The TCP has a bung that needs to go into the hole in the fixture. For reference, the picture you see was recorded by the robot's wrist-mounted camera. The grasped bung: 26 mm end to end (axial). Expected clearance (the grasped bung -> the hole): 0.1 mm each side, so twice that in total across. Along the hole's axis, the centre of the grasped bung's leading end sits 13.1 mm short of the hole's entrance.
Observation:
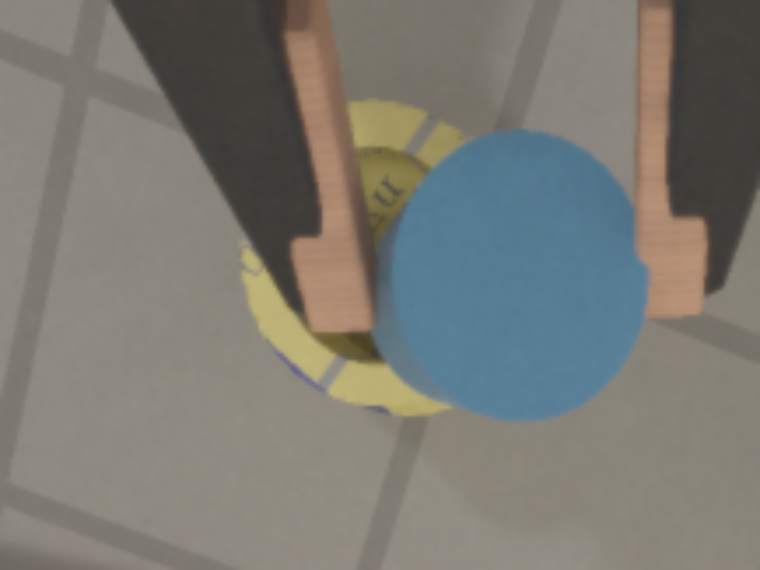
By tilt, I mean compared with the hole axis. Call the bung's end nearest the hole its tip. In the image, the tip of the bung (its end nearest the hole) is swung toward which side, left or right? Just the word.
left
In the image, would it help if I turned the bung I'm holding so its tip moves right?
Yes
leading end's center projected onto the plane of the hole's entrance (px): (472, 304)
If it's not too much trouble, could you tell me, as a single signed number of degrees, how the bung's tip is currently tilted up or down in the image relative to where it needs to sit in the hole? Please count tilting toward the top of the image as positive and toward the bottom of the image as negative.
-2°
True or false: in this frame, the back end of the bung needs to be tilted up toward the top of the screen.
False
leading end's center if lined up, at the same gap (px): (357, 251)
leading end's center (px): (462, 301)
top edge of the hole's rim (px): (372, 146)
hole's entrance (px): (375, 258)
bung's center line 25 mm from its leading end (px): (520, 281)
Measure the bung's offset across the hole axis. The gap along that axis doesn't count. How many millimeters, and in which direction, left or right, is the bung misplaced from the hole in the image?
10.6 mm, right
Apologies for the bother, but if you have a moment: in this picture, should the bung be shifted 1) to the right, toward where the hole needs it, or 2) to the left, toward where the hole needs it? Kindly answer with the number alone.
2
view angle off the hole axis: 8°
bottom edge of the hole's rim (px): (378, 365)
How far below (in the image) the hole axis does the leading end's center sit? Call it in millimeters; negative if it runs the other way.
4.6
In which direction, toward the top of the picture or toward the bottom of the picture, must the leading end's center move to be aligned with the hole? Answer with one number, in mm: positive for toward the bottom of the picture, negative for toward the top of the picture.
-4.6
